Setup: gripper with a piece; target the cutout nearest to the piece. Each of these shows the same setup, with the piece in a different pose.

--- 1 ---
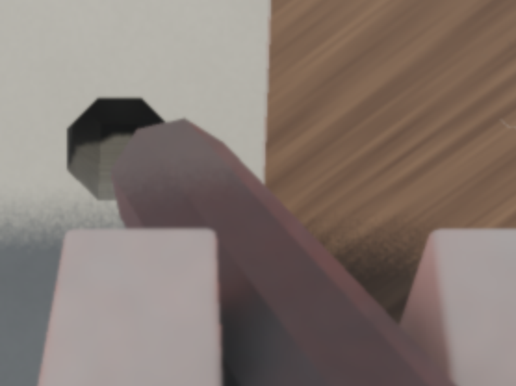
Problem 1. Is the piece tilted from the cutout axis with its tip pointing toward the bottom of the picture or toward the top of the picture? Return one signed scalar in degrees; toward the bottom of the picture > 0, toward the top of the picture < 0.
0

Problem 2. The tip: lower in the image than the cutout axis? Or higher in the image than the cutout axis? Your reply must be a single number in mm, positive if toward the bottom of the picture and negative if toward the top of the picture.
-3
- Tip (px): (171, 179)

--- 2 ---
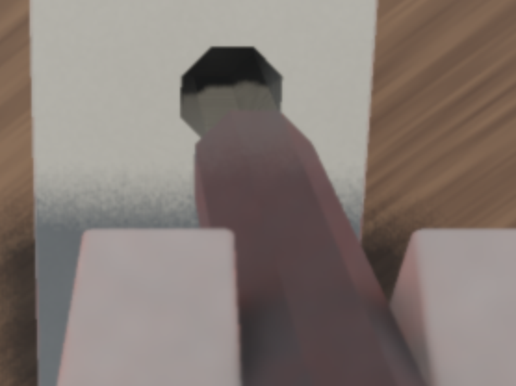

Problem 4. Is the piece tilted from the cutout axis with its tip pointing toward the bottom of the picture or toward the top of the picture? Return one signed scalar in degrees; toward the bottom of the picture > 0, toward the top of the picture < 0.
0

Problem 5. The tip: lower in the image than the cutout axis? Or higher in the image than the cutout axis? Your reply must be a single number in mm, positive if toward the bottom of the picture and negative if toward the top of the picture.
0
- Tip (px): (252, 167)

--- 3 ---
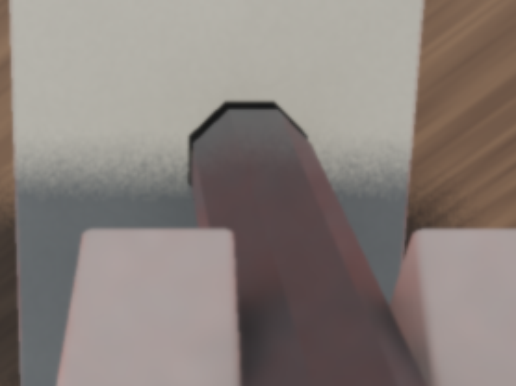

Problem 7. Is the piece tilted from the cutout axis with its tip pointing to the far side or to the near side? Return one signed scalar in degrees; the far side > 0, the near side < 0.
0
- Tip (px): (251, 167)

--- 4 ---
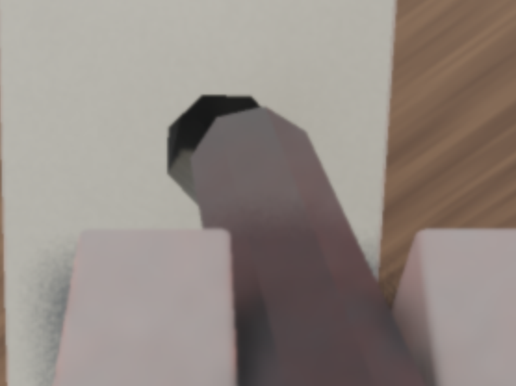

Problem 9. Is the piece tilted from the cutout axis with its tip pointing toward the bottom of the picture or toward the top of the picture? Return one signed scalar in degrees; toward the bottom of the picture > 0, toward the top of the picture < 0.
-3

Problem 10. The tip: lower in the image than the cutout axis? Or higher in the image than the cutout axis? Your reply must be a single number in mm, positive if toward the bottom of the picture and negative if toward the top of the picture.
0
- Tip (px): (252, 167)

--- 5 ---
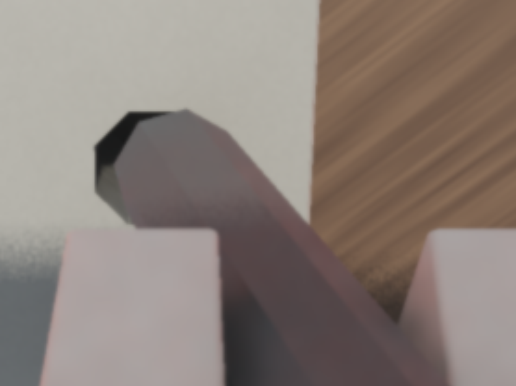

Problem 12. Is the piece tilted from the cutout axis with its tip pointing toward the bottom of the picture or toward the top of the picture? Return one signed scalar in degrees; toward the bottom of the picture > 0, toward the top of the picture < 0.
-3

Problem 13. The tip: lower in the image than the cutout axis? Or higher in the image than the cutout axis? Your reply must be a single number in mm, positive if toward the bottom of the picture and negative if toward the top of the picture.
-2
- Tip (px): (176, 170)
